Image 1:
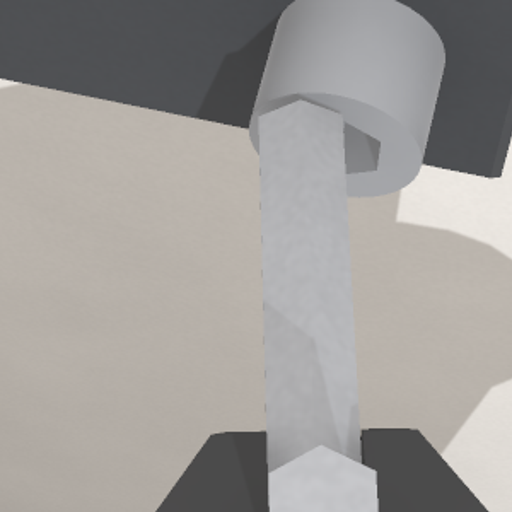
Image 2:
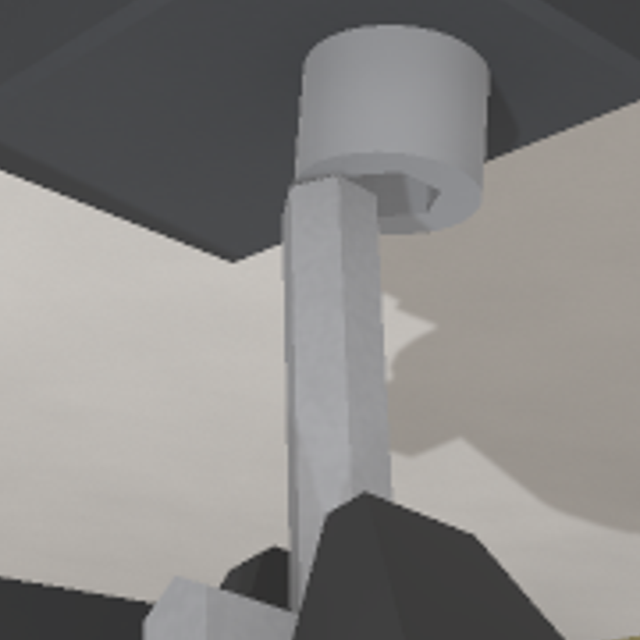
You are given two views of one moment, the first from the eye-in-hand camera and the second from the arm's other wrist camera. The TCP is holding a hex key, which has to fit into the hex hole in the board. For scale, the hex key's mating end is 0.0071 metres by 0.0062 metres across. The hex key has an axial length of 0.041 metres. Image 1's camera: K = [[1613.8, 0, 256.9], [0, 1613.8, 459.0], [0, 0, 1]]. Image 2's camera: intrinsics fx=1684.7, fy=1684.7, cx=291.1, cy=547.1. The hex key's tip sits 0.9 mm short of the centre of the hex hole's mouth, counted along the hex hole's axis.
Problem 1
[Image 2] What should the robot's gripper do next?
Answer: Tilt the hex key's rear end 6 degrees to the left and 14 degrees further from the camera, pivoting on its tip. Move the hex key 4.2 mm to the right. Then guide it straight in.

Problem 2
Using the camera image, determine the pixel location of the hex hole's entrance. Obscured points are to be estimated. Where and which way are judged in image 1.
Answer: (334, 147)

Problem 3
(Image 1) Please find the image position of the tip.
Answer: (300, 126)

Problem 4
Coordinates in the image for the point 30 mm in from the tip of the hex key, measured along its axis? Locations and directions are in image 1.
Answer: (314, 487)

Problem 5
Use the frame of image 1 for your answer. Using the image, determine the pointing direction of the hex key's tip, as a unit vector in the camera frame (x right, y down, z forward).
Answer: [-0.02, -0.89, 0.46]

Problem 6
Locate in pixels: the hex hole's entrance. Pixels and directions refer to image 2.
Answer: (387, 195)

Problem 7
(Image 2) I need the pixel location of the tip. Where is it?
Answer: (328, 202)

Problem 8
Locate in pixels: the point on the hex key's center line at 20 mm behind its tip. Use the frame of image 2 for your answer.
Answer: (337, 442)

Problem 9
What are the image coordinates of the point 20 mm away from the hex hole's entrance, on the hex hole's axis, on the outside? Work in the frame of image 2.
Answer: (368, 462)

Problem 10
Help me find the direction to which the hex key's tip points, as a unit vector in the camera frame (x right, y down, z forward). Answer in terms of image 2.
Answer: [-0.02, -0.89, 0.46]

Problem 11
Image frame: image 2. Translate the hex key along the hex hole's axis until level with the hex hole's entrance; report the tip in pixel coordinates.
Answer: (329, 190)

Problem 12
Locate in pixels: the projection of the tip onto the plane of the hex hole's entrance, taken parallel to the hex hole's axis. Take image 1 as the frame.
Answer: (302, 116)
